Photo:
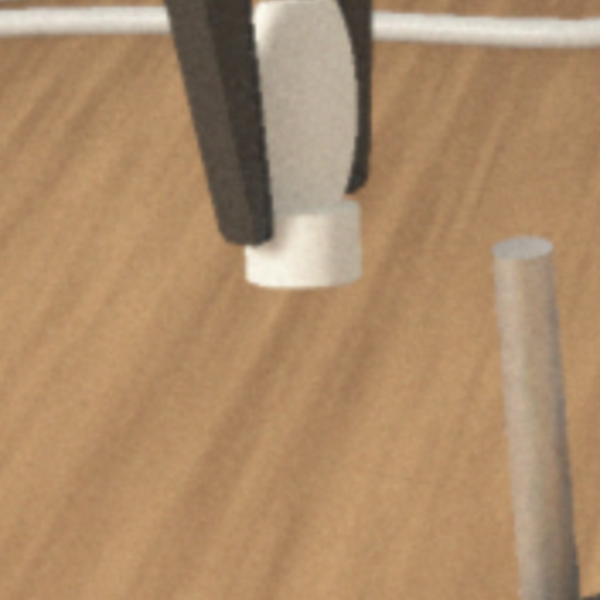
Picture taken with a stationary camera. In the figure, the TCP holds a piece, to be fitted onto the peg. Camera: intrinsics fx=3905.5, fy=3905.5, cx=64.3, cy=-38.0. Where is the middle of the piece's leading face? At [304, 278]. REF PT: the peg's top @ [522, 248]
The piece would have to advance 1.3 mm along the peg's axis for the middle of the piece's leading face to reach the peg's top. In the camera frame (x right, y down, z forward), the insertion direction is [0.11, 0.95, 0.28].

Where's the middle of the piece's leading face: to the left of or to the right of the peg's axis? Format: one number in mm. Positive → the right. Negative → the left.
-24.9
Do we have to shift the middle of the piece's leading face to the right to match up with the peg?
Yes
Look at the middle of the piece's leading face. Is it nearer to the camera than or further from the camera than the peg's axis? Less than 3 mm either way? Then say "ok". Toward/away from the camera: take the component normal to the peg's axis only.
Nearer
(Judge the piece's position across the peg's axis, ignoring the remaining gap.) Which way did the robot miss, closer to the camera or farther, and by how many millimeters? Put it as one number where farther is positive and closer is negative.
-7.3 mm
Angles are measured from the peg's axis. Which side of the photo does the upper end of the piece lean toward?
The right.
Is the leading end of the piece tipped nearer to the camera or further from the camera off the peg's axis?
Nearer
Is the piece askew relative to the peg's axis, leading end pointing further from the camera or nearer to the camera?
Nearer
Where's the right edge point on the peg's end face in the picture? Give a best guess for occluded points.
[553, 245]
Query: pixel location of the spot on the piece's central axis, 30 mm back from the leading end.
[297, 15]
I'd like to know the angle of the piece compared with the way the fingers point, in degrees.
11°
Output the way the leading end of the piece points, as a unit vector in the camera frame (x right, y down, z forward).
[0.03, 0.99, 0.11]
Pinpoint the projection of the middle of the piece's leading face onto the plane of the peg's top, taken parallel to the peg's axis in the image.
[305, 289]
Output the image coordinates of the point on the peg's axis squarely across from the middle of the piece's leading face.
[521, 237]
